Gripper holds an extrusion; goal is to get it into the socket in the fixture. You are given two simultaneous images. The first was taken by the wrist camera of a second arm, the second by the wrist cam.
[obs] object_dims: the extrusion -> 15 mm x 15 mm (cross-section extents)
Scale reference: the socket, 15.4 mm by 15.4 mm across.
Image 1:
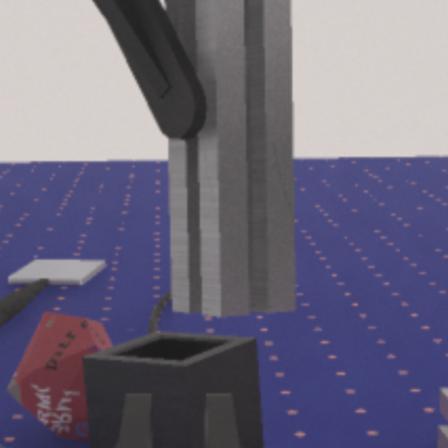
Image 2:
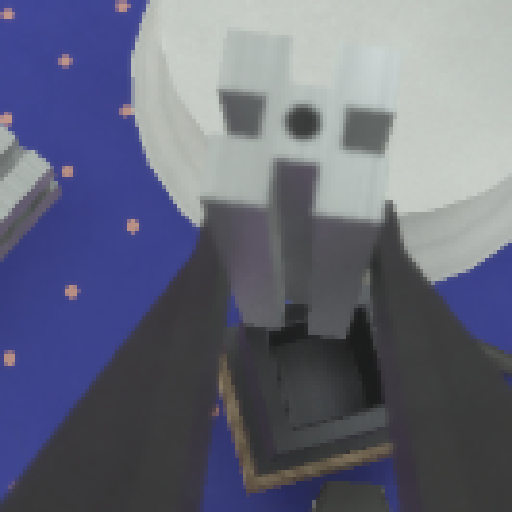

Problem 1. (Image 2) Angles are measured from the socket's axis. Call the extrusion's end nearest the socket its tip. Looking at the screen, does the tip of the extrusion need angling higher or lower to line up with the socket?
Lower

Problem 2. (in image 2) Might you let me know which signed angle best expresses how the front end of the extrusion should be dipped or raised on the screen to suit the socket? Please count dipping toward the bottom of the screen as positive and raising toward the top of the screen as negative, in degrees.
+1.9°

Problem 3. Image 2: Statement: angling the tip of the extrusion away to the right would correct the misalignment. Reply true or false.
false

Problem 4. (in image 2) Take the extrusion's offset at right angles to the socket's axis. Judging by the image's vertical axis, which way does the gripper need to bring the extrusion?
Down

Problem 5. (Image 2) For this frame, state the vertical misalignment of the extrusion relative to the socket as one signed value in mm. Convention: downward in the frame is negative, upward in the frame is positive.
+11.6 mm

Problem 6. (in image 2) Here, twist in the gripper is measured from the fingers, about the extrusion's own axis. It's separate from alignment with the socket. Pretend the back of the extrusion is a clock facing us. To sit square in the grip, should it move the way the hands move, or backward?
It should move backward, 8.0°.

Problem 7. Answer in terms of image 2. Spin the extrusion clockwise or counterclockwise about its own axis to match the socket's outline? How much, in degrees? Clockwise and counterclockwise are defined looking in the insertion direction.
Counterclockwise, 22.7°
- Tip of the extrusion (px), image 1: (233, 310)
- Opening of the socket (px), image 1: (170, 347)
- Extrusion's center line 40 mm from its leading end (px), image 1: (228, 71)
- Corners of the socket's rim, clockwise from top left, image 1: (108, 354), (160, 335), (231, 340), (180, 360)
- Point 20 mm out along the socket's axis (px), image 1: (161, 234)
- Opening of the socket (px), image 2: (329, 366)
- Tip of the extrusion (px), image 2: (301, 282)
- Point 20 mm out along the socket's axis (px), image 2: (348, 346)
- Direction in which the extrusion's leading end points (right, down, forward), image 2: [0.00, 0.30, 0.95]
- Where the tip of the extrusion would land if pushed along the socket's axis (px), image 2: (297, 291)
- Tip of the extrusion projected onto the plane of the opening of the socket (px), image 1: (236, 349)

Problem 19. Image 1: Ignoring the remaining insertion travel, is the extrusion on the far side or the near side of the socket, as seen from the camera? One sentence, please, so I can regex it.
It is on the near side.
